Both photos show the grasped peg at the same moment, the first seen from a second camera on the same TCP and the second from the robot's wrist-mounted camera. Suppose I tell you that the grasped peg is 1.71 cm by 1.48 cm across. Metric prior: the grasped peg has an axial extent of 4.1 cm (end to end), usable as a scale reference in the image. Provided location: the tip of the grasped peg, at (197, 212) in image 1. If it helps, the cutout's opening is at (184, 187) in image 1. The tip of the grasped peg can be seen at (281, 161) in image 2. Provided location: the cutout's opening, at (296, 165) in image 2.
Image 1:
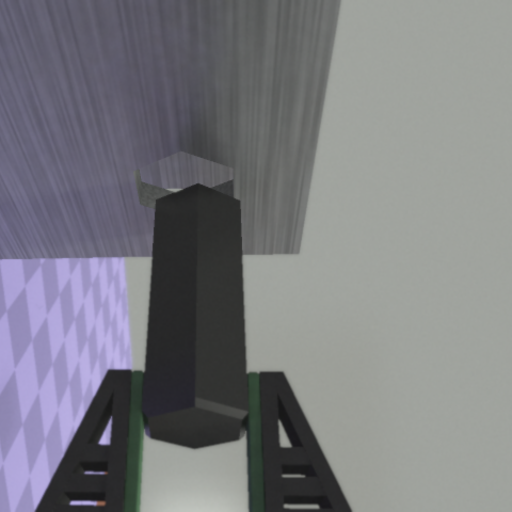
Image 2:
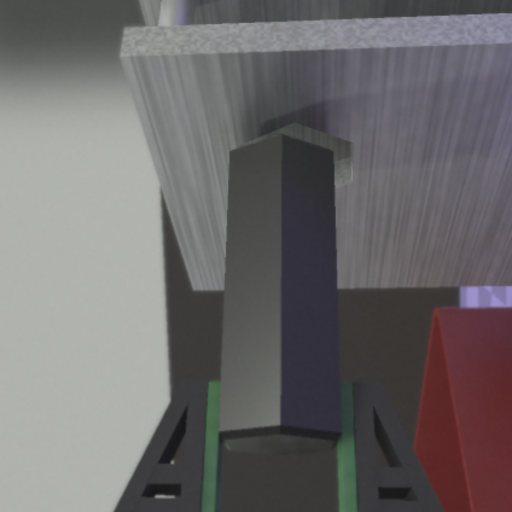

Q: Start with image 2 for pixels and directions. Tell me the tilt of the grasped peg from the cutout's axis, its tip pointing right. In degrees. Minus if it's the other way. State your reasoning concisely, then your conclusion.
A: Tip at (281, 161)
30 mm back along its center line: (280, 358)
If it were straight, that would be at (279, 349)
The difference has a component of 0.7 px right
At about 7.74 px/mm, that's 0.7 / 7.74 = 0.1 mm
Its back end leans asin(0.1 / 30) = 0° that way
Final answer: 0
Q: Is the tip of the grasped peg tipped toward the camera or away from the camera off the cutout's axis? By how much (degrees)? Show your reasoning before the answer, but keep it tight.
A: Tip at (281, 161)
30 mm back along its center line: (280, 358)
If it were straight, that would be at (279, 349)
The difference has a component of 10.9 px away from the camera
At about 3.09 px/mm, that's 10.9 / 3.09 = 3.5 mm
Its back end leans asin(3.5 / 30) = 7° that way, so its tip points toward the camera
Final answer: toward, 7°
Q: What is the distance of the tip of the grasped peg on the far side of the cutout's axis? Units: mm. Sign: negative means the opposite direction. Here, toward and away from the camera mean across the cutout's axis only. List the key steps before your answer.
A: Image 2: tip at (281, 161), cutout at (296, 165)
Image 1: tip at (197, 212), cutout at (184, 187)
Let g be the gap along the axis, d the offset away from image 2's camera, and s the offset to the right in image 2
s ≈ -2.3 mm
In image 2 it looks -0.5 mm out along the axis: 0.79 g + 0.61 d + 0.01 s = -0.5
In image 1 it looks 4.4 mm out along the axis: 0.8 g - 0.6 d + 0.02 s = 4.4
Solving: g = 2.5 mm, d = -4.0 mm
Final answer: -4.0
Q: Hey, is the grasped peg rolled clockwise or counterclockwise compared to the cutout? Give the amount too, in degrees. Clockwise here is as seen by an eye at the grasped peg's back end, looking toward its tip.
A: clockwise, 3°
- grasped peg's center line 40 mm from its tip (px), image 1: (194, 421)
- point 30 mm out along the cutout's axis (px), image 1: (181, 343)
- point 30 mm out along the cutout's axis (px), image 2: (297, 344)
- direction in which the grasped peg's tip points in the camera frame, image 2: [0.01, -0.91, 0.41]
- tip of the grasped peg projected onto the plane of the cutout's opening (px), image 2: (281, 148)
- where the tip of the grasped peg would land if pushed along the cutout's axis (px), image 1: (198, 201)
